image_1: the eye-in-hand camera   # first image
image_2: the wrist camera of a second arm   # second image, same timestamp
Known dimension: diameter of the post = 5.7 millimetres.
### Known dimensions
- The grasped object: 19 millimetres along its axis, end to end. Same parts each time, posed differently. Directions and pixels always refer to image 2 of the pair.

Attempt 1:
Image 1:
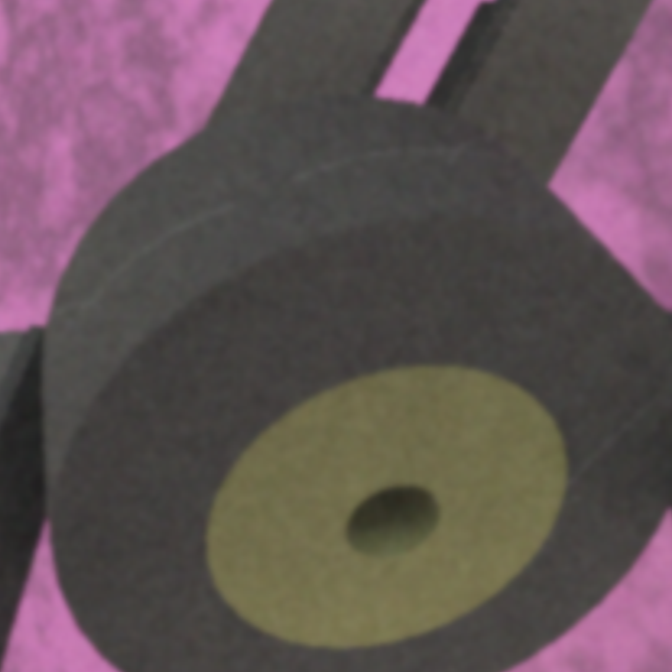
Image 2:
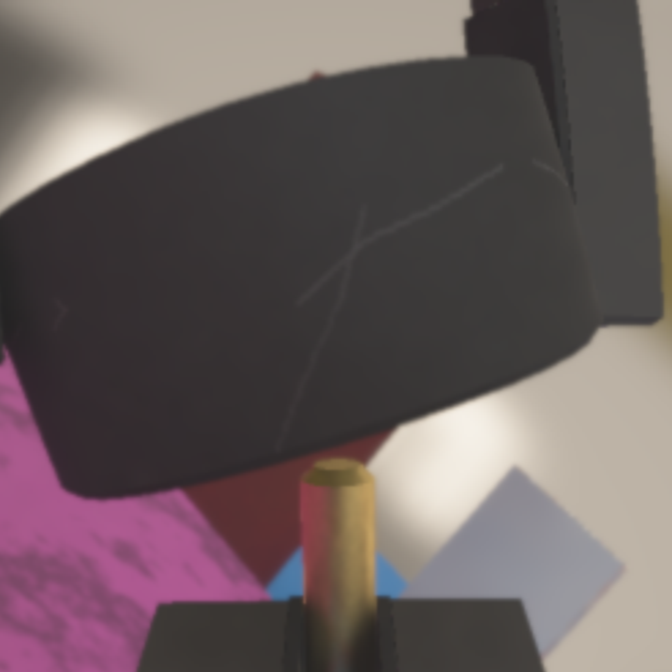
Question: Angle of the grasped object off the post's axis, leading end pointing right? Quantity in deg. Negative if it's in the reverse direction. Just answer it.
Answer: 16.2

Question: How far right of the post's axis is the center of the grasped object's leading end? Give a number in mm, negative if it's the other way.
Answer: -1
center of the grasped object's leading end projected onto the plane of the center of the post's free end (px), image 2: (330, 467)

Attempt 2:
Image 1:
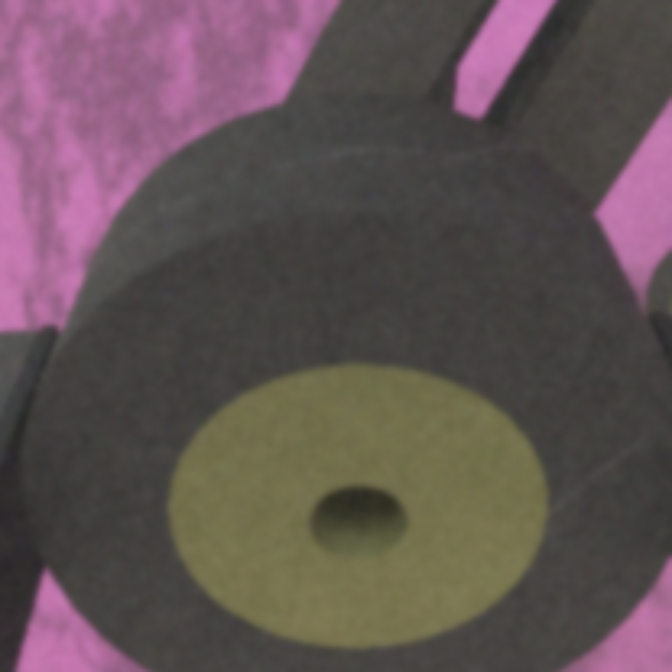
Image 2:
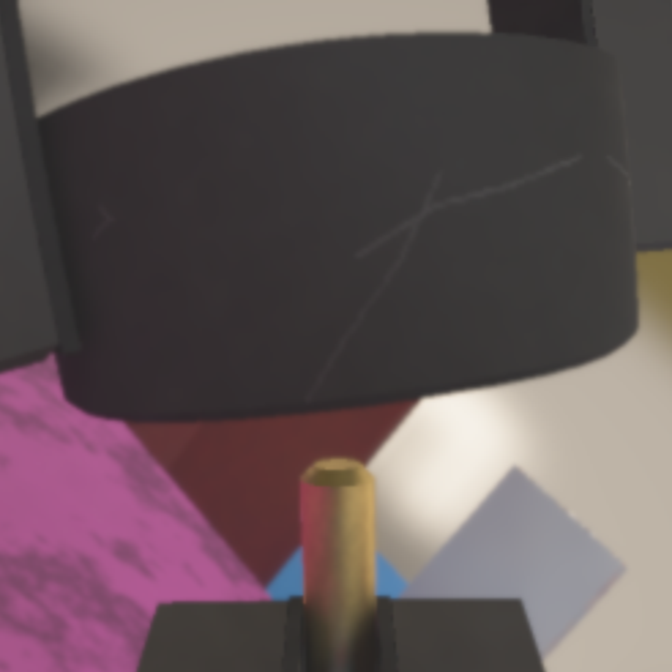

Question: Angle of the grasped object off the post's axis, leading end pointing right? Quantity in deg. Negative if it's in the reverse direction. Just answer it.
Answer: 6.5

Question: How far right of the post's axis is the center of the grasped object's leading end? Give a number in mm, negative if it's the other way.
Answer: 1
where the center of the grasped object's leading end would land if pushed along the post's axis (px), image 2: (351, 469)

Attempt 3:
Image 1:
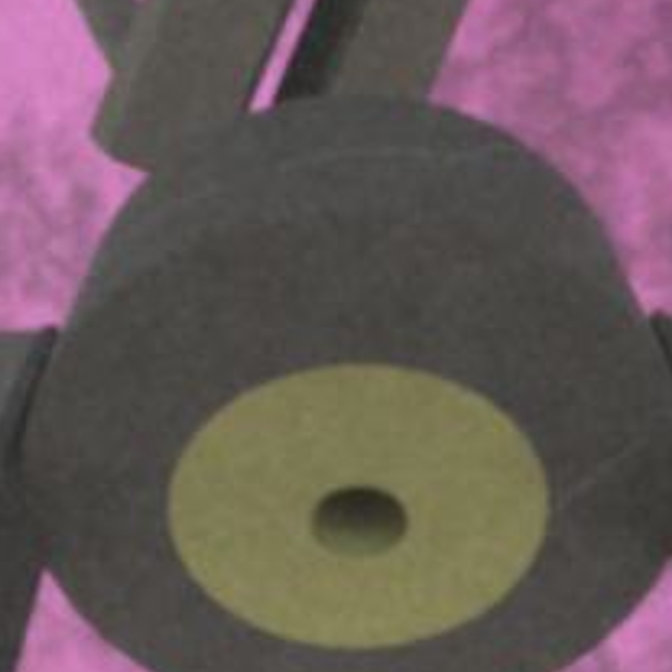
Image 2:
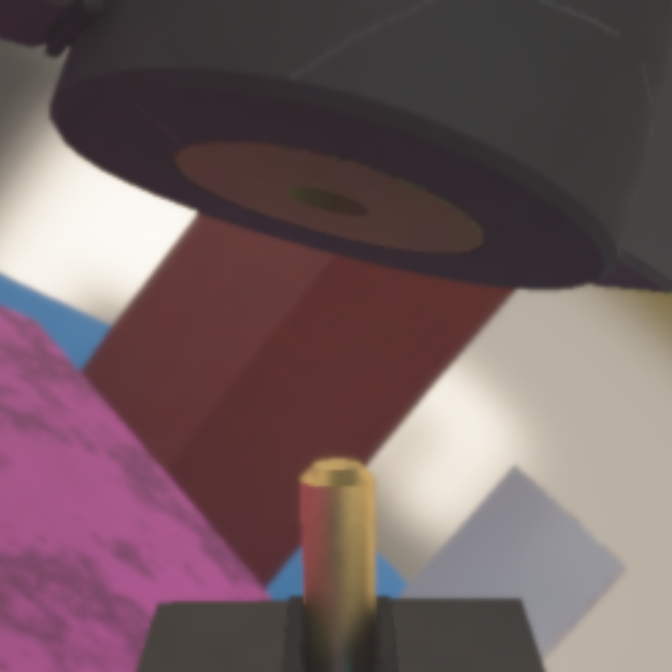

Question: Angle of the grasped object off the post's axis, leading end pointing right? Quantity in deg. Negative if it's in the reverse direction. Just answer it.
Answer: -16.7

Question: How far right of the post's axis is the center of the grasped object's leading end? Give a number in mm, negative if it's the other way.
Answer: 0
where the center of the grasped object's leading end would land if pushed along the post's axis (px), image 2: (333, 468)

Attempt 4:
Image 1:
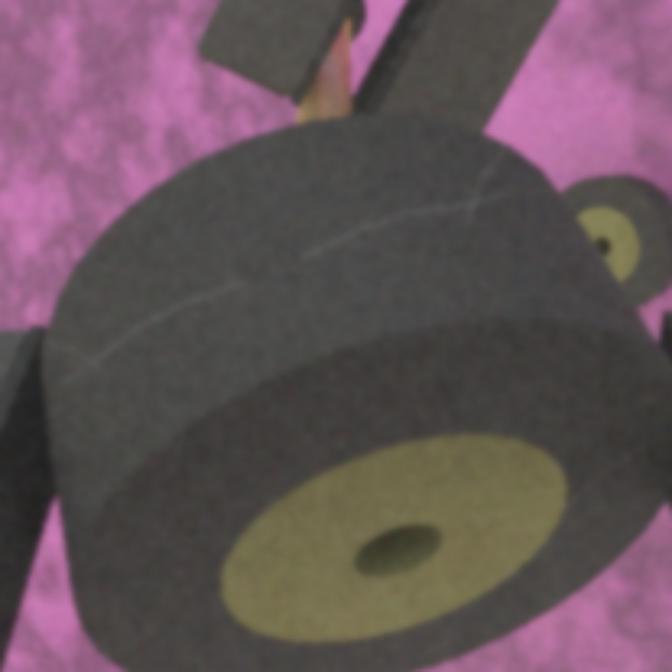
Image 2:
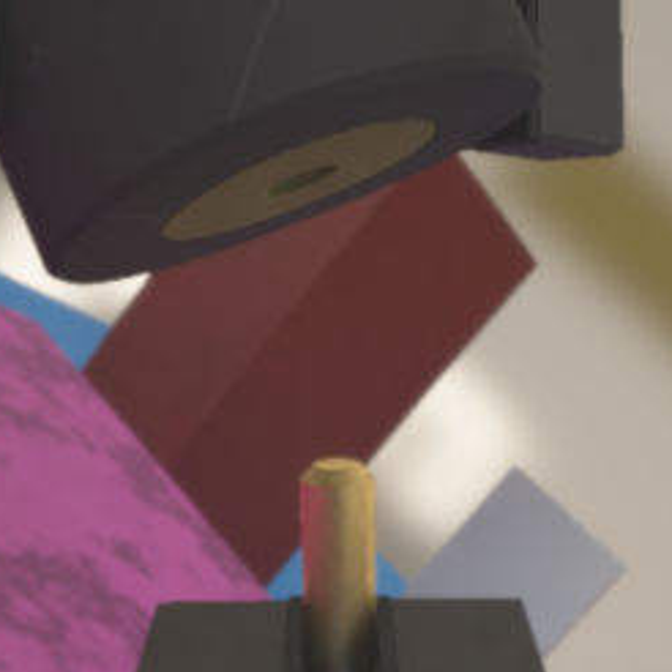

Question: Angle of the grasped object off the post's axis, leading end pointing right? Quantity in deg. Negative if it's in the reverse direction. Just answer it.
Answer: 20.9

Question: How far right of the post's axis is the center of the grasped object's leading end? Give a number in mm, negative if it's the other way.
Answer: -2
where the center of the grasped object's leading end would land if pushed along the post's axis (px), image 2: (307, 453)

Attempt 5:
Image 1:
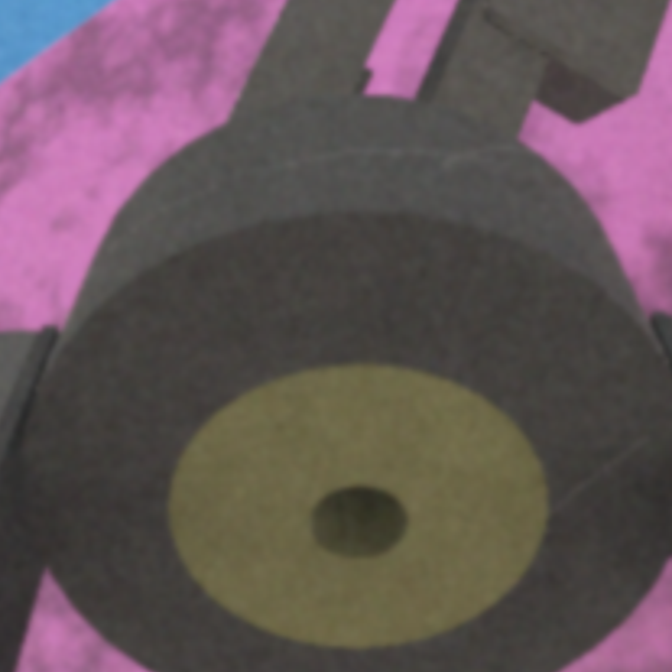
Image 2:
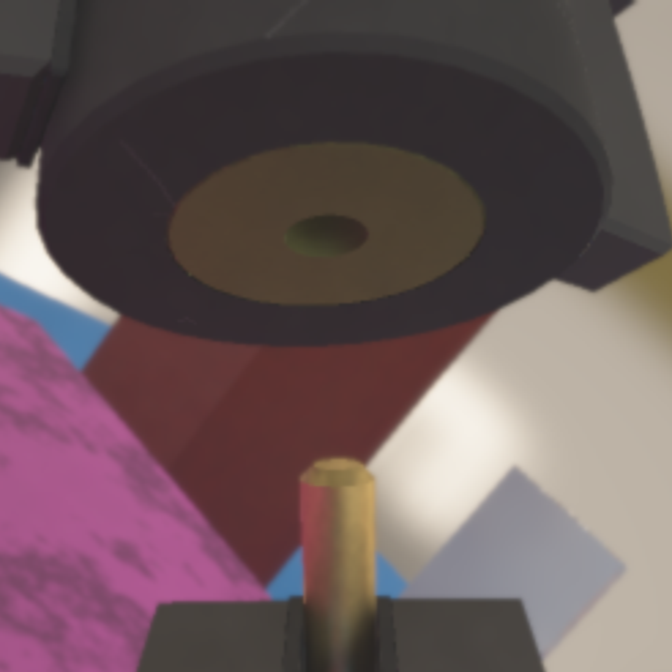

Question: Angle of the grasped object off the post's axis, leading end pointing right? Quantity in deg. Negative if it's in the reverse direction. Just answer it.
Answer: 2.3

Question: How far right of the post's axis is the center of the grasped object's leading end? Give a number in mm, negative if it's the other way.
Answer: 0
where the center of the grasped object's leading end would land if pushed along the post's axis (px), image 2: (330, 467)
